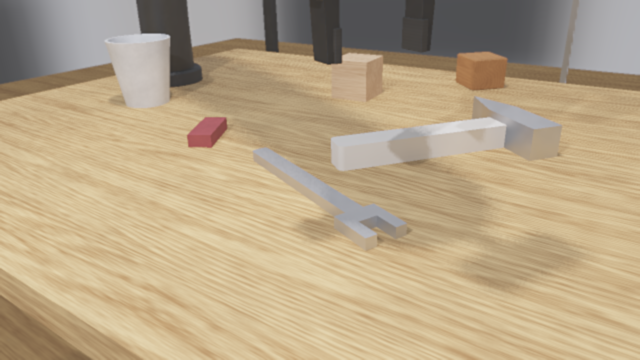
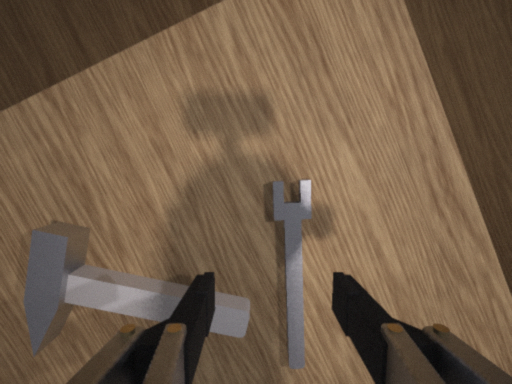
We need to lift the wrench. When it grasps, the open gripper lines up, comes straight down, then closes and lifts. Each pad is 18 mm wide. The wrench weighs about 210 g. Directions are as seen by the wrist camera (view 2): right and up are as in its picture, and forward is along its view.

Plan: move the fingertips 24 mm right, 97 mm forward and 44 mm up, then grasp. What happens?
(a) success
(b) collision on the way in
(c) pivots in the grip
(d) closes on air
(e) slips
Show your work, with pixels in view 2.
Open fingertips: (259, 199) and (326, 199)
Their height above the table: 5 mm
Way in: clear.
The fingers overlap it by 3 mm from their tips.
Width at the pads: 33 mm
Once gripped, the pads press on it head-on.
Weight: about 210 g
Center of mass: (293, 268), 64 mm horizontally from the middle of where it's gripped
The pads can hold that.
Answer: a

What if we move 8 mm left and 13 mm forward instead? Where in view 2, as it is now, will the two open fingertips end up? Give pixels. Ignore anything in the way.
(204, 282) and (310, 282)

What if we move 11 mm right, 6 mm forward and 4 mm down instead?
(237, 293) and (349, 293)

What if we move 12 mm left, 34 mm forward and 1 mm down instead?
(204, 271) and (297, 271)

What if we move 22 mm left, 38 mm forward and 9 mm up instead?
(191, 254) and (281, 254)
